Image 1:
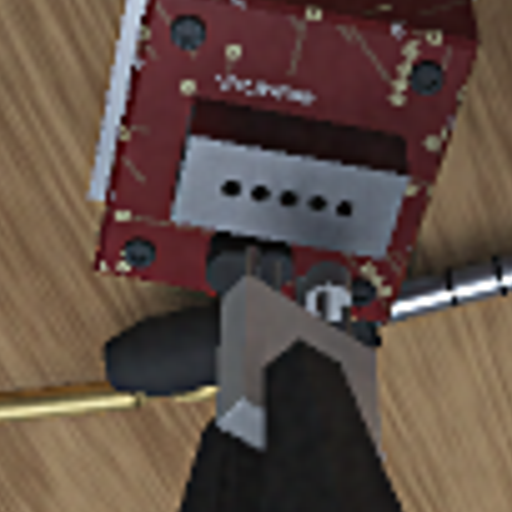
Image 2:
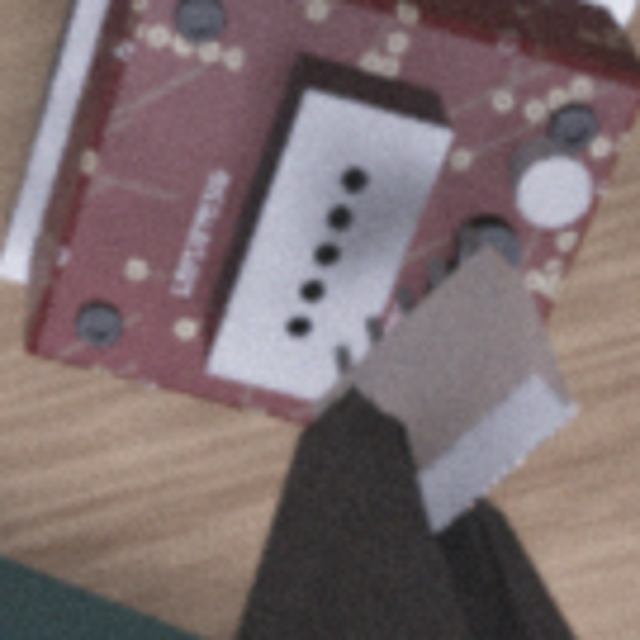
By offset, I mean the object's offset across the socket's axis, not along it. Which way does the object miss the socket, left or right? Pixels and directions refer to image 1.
right
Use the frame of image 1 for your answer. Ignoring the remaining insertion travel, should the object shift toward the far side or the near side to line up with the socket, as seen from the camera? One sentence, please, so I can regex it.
It should shift toward the near side.
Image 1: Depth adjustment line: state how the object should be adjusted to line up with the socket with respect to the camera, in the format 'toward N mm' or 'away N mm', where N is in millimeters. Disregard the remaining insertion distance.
toward 5.3 mm
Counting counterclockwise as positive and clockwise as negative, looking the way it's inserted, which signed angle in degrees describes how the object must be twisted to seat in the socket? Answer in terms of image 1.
26°
